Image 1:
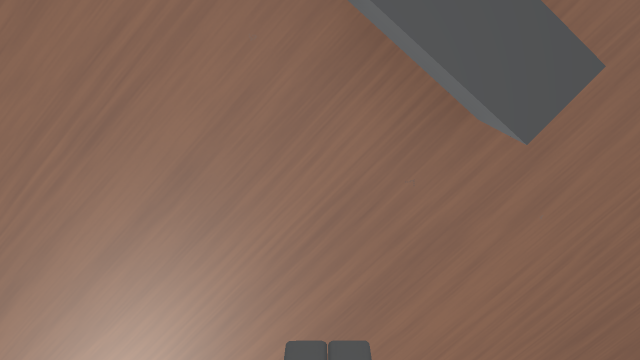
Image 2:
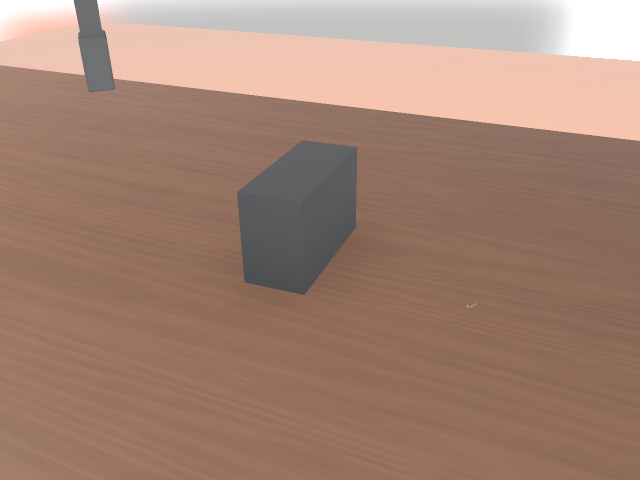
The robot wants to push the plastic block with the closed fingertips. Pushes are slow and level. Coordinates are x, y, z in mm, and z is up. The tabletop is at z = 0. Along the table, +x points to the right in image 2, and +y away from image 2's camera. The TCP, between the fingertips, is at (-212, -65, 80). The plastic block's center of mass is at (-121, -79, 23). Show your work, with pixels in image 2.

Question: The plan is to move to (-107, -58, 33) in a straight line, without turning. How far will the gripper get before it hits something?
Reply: Path of the gripper's tip: (101, 85) to (331, 175)
Height above the table: 80 mm to 33 mm
After 85 mm, a finger hits the plastic block at (290, 159).
Answer: About 85 mm
